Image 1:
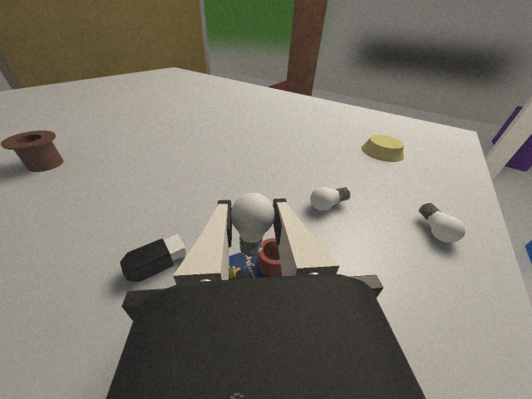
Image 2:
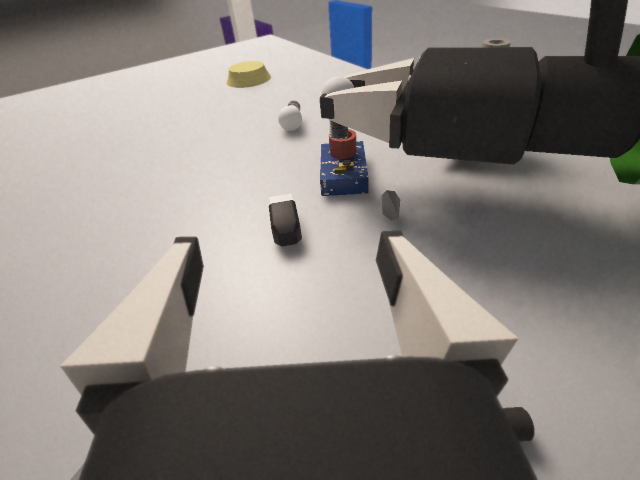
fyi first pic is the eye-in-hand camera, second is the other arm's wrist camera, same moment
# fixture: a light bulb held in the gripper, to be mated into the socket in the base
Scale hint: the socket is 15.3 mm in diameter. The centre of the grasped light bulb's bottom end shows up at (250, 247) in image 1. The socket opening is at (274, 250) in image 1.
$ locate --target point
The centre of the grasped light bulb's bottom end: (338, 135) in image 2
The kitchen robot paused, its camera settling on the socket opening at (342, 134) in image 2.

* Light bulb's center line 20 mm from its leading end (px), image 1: (252, 225)
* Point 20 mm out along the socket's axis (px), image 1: (277, 229)
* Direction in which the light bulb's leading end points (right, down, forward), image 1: [-0.09, 0.76, 0.65]
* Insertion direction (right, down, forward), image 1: [-0.05, 0.77, 0.63]
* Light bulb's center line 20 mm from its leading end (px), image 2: (338, 108)
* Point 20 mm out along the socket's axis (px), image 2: (341, 109)
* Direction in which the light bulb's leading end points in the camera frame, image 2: [0.06, 0.77, 0.64]
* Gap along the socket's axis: 7 mm
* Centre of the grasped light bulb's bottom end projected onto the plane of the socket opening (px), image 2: (339, 144)
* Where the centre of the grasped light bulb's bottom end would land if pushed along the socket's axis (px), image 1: (250, 254)

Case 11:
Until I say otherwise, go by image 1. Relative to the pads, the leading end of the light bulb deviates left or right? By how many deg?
3° left

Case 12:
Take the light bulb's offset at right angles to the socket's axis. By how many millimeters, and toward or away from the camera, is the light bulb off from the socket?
5 mm toward the camera.

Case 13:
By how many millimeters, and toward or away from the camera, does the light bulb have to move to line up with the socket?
5 mm away from the camera.

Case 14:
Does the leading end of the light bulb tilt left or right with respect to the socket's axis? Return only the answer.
Left

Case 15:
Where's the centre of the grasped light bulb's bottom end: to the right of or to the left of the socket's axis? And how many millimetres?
15 mm left

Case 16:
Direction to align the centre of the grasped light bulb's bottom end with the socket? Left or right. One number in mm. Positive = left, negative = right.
-15
